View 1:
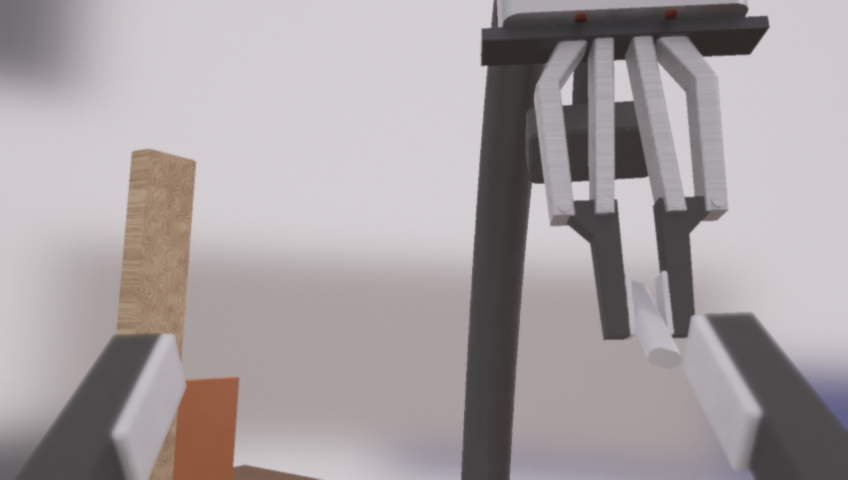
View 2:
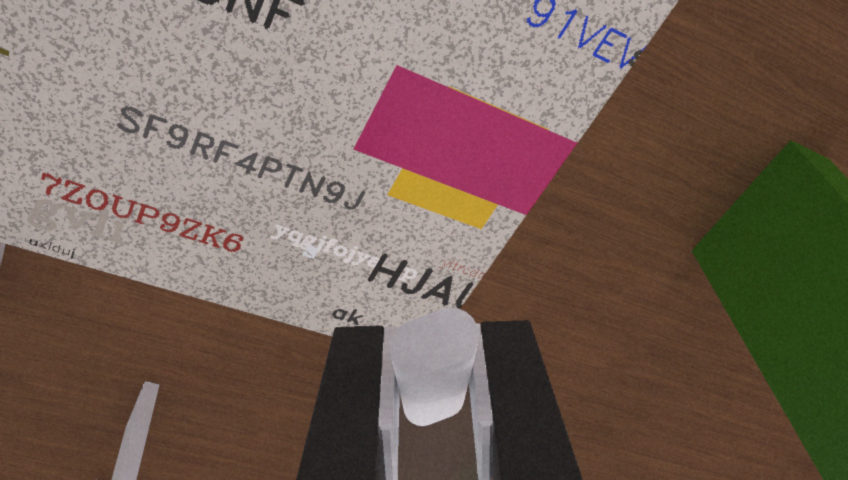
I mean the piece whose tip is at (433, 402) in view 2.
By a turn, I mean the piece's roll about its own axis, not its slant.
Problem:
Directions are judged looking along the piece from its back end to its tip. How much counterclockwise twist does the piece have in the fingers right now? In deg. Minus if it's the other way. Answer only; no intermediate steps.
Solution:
+19

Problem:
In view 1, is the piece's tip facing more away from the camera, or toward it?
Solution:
toward

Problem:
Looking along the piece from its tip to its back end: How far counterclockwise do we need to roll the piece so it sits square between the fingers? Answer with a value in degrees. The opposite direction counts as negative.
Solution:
+19

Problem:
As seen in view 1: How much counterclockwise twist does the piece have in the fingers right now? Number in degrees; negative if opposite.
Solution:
-19

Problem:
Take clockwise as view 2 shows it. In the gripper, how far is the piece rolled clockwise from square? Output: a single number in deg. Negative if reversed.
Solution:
-19
